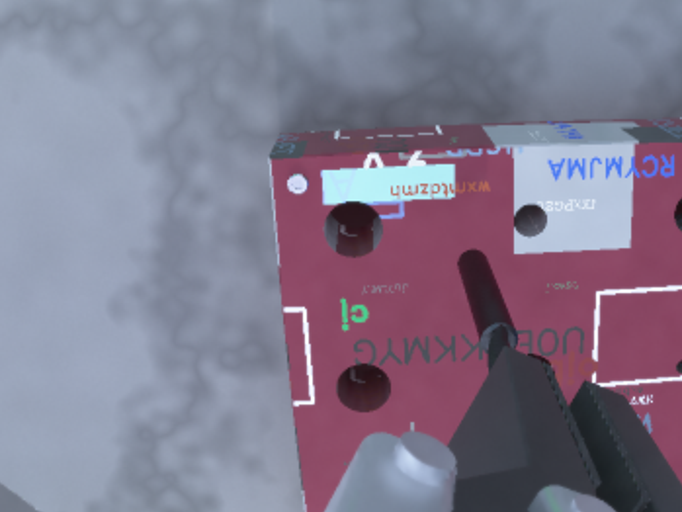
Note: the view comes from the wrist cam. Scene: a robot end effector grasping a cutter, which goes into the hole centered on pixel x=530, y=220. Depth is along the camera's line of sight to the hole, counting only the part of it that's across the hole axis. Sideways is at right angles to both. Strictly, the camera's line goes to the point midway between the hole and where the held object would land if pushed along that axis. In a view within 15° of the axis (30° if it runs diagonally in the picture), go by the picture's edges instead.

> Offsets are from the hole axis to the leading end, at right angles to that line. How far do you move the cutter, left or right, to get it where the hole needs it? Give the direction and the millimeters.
14 mm right
